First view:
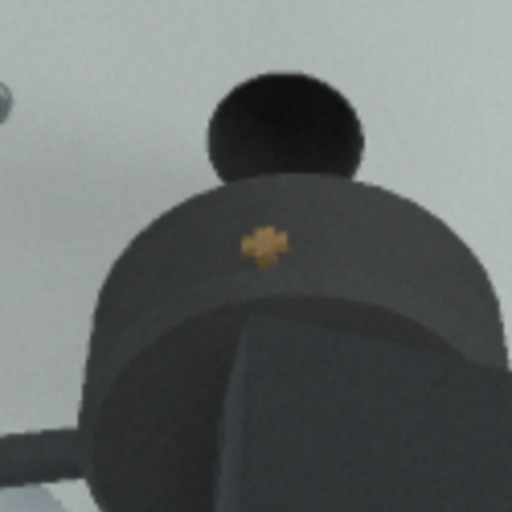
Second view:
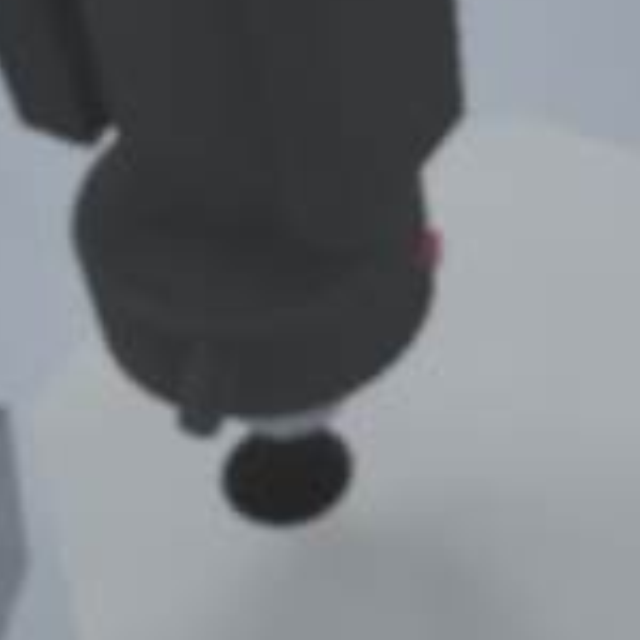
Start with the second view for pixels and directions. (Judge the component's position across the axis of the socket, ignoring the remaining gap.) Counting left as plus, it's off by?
-2.8 mm
